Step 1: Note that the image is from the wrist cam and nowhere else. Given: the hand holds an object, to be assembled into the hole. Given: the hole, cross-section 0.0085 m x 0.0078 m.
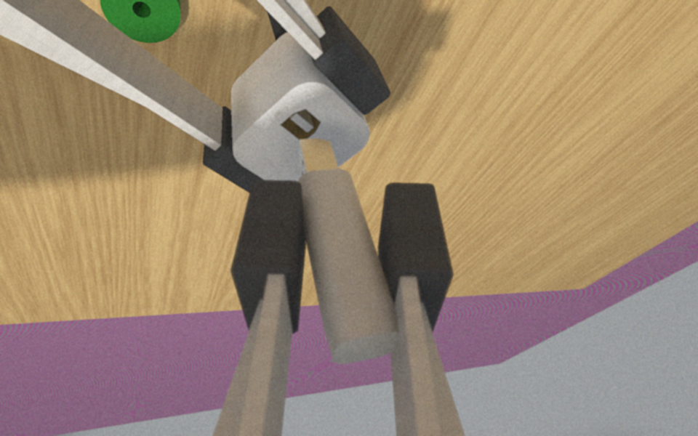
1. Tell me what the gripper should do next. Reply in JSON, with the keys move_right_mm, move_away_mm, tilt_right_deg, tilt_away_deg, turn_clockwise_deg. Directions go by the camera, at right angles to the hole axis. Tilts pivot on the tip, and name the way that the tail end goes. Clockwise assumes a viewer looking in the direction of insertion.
{"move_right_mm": -1.4, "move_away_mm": 0.5, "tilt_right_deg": -1, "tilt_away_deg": -2, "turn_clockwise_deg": -44}
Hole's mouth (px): (302, 124)
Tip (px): (314, 151)
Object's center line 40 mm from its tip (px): (353, 298)
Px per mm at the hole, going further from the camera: 3.2
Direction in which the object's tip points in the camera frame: [-0.22, -0.76, 0.62]
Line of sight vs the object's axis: 42°
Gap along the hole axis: 12 mm
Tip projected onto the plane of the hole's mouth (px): (307, 122)
